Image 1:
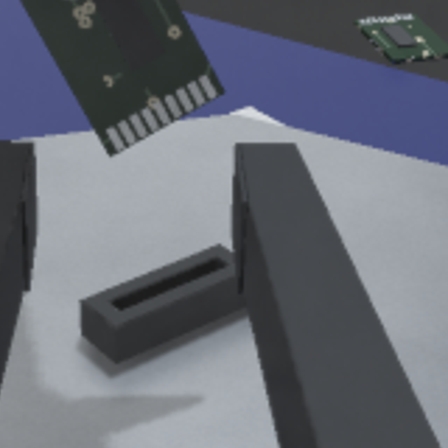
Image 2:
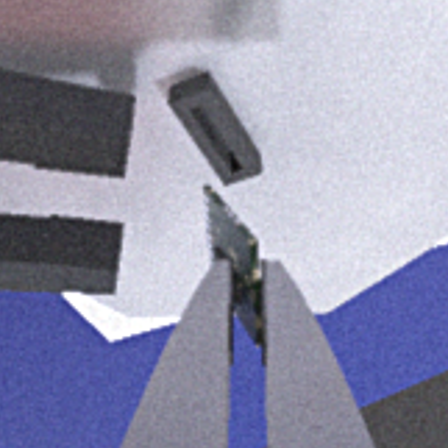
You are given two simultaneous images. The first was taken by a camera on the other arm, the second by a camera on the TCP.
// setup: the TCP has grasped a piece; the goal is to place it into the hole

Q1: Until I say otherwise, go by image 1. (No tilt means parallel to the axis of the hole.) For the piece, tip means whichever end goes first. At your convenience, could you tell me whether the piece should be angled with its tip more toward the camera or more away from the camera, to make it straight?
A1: Away
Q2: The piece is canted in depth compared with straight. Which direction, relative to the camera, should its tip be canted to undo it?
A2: Away from the camera
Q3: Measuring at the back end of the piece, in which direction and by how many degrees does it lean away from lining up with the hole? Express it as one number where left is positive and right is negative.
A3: +28°
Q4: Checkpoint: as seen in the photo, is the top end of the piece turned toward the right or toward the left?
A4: left
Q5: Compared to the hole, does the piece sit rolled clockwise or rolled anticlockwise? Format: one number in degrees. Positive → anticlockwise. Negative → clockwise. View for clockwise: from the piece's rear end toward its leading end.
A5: -25
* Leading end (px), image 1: (167, 124)
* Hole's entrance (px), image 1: (170, 282)
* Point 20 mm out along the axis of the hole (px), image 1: (168, 174)
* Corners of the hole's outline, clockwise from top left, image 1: (109, 301), (216, 256), (228, 264), (120, 309)
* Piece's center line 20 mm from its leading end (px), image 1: (103, 8)
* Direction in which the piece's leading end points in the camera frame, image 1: [0.47, 0.85, 0.24]
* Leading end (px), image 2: (210, 231)
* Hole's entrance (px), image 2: (216, 141)
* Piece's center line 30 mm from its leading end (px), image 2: (253, 290)
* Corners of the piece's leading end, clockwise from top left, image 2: (201, 185), (209, 184), (217, 274), (210, 276)
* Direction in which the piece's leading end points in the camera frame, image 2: [-0.29, -0.42, 0.86]
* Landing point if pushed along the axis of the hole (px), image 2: (214, 140)
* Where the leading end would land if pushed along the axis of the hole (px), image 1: (169, 284)
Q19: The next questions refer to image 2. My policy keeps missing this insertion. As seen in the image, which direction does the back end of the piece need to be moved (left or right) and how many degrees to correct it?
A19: Left, 16 degrees
